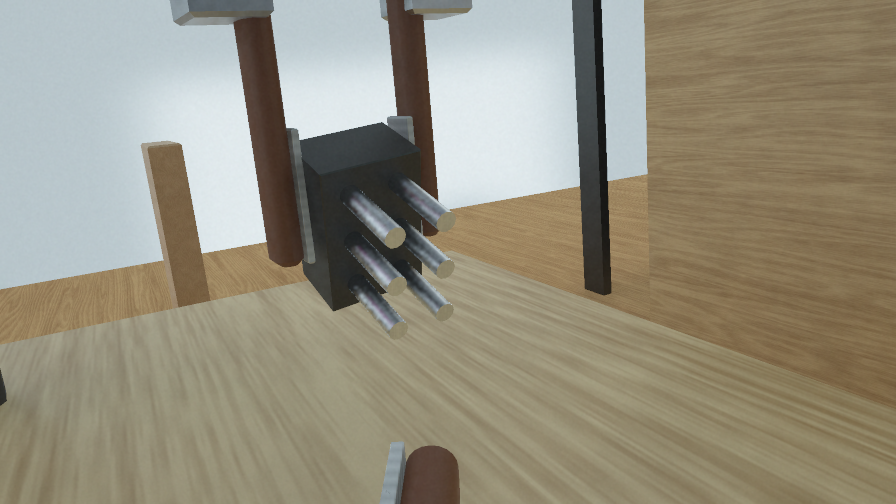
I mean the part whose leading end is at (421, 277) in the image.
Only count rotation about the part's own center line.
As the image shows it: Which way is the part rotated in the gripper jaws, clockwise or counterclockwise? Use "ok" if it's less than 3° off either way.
Counterclockwise
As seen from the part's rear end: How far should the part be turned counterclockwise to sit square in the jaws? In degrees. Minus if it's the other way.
+6
